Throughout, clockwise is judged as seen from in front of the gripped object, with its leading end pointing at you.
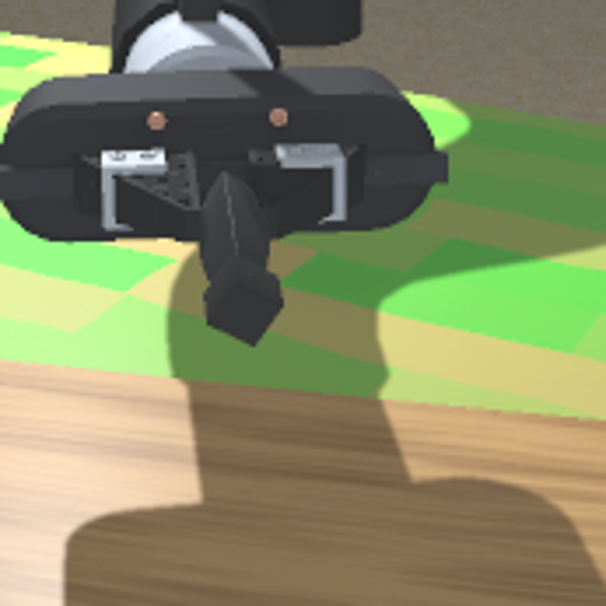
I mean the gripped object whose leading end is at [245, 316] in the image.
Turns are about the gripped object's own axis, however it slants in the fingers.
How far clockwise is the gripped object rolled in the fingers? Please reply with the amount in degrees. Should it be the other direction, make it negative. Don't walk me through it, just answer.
32
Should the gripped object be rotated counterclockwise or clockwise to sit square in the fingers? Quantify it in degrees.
counterclockwise, 32 degrees
